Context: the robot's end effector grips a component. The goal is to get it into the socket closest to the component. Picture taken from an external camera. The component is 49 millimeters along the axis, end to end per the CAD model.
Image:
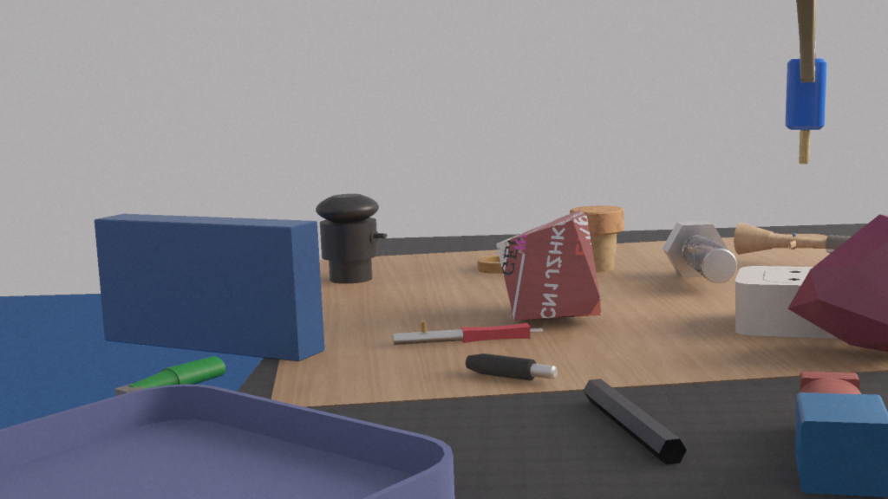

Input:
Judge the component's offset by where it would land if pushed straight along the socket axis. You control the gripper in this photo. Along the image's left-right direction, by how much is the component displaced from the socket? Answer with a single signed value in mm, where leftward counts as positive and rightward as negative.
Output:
-3.7 mm
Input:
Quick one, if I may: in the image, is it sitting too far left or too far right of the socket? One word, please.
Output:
right
